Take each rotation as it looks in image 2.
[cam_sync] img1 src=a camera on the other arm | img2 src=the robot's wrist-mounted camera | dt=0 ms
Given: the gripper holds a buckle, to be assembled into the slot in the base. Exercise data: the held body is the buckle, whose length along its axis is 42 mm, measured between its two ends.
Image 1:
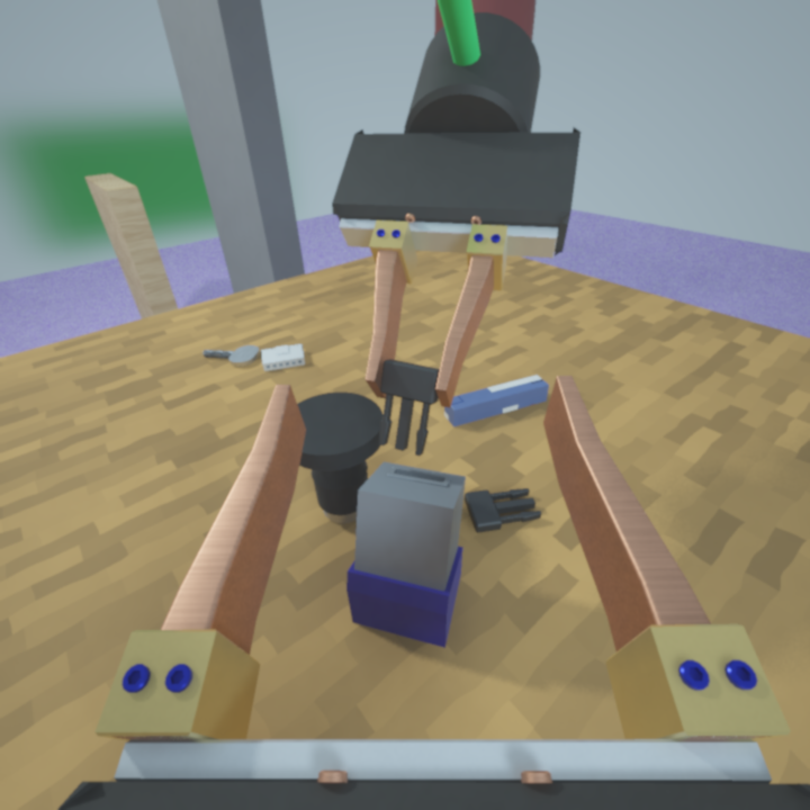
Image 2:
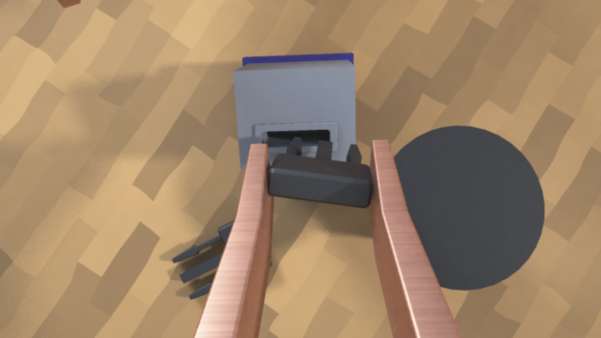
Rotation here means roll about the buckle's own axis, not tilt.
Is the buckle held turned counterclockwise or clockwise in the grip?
Clockwise
